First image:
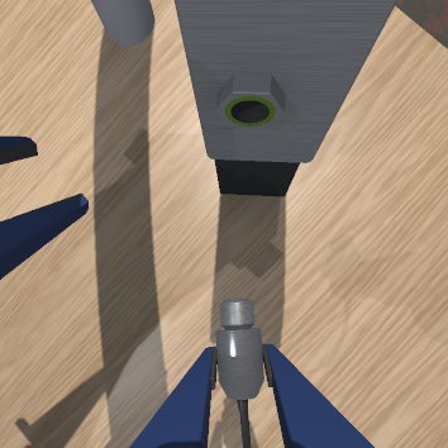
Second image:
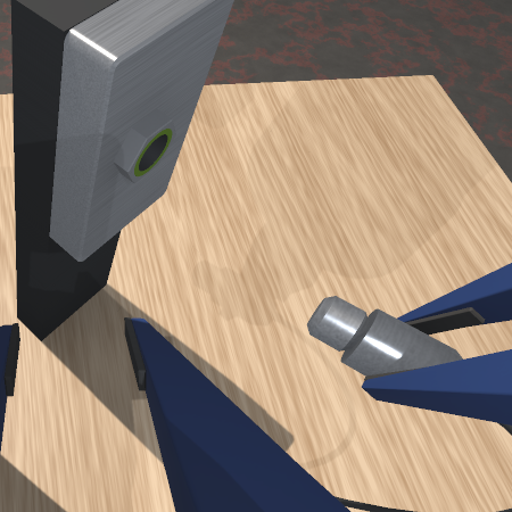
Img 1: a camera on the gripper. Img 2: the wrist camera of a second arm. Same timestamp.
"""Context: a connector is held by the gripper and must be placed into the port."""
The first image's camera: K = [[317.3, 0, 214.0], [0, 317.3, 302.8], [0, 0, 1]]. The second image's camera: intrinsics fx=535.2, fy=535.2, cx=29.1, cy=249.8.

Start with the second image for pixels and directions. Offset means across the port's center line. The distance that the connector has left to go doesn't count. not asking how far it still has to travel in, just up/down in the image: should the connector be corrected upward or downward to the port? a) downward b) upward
b
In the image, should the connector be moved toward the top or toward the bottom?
Top
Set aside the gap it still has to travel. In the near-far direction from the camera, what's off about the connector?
It's too far from the camera.
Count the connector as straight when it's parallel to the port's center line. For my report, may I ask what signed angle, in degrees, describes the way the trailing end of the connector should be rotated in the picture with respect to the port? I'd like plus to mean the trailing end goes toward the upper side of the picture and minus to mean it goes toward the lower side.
-9°
